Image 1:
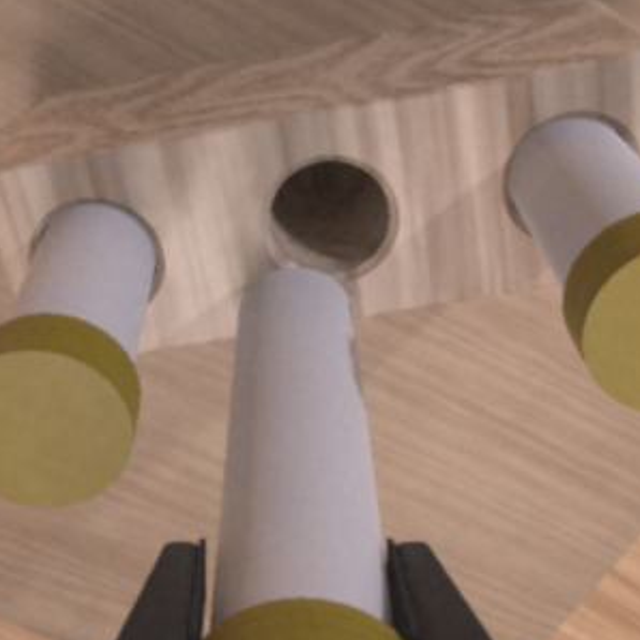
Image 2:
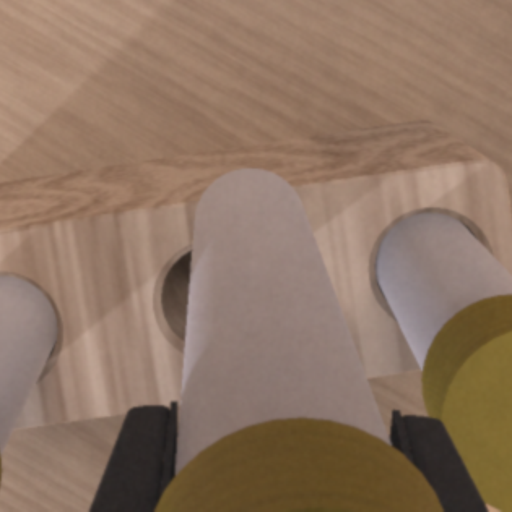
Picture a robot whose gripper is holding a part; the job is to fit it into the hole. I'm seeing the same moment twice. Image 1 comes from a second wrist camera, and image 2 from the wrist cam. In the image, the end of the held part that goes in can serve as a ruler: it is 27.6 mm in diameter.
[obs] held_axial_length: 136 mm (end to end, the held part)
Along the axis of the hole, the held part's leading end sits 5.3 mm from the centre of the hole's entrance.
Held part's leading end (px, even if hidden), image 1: (295, 318)
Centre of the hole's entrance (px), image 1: (330, 221)
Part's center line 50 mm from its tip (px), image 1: (297, 427)
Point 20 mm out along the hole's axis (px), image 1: (334, 256)
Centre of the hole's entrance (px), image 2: (215, 301)
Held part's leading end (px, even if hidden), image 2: (249, 221)
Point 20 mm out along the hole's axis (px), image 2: (214, 333)
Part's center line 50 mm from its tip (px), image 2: (261, 301)
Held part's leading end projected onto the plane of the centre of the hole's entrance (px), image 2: (249, 215)
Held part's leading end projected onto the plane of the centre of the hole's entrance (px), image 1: (295, 308)
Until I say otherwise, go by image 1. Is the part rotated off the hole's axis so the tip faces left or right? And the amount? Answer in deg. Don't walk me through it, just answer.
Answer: Right, 1 deg
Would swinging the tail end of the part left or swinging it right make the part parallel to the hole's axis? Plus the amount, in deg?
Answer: Right, 1 deg
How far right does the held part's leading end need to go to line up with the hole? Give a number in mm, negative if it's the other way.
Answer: 10.1
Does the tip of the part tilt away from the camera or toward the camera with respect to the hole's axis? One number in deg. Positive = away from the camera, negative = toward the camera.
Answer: 1
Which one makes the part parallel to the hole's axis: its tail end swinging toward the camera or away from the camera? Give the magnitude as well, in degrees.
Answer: Away, 1 deg
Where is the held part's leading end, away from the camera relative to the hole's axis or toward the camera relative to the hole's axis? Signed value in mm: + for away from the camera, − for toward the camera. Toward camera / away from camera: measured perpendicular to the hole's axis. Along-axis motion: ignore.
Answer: 21.7
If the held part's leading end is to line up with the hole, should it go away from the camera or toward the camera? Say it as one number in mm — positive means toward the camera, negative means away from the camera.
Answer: 21.7
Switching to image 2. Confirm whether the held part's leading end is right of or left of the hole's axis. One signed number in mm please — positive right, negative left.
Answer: 9.0
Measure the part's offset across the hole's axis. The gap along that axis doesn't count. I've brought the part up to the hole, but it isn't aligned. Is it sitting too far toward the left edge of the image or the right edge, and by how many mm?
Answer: The right edge, 9.0 mm
